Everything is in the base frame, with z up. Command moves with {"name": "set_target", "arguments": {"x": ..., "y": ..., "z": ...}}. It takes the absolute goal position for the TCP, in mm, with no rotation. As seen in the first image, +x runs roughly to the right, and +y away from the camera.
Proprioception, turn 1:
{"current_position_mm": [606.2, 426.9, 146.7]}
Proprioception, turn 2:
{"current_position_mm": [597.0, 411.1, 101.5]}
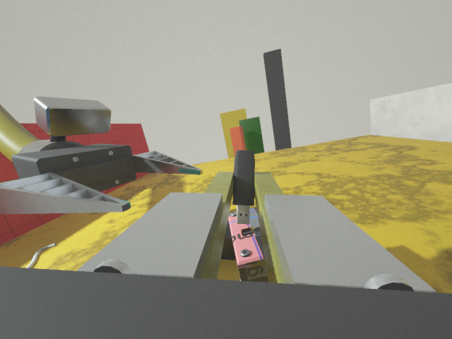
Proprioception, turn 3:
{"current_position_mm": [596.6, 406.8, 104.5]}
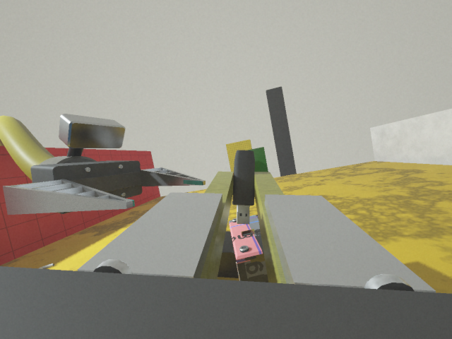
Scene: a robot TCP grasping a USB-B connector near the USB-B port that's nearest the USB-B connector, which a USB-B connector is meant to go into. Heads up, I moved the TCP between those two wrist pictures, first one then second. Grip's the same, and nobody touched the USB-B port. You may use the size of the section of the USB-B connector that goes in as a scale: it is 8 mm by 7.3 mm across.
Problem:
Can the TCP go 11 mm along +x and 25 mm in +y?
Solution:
{"name": "set_target", "arguments": {"x": 607.6, "y": 431.8, "z": 104.5}}
